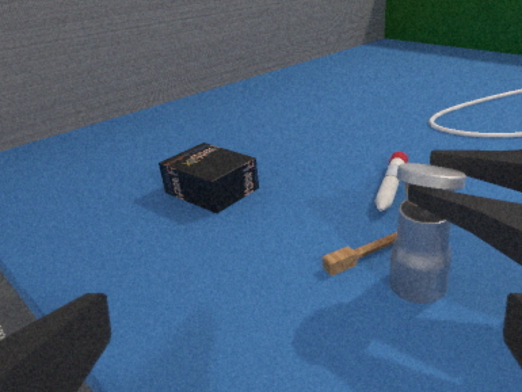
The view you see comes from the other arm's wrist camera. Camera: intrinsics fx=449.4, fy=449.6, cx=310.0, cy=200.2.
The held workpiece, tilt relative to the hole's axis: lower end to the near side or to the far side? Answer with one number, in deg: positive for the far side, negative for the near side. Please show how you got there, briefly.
If it were straight, the held workpiece would be seen about 60° from end-on
It's seen about 78° from end-on
Its top leans 78 - 60 = 18° to the far side, so its lower end points to the near side
Final answer: -18
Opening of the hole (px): (425, 208)
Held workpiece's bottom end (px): (425, 204)
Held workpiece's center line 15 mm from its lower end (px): (429, 183)
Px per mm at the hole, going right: 1.4
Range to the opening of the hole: 33.5 cm
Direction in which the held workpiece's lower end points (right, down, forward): [-0.11, 0.96, 0.24]
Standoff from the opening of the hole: 4.2 mm
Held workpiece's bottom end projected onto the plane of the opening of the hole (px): (425, 208)
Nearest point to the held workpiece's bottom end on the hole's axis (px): (426, 204)
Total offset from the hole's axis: 0.3 mm
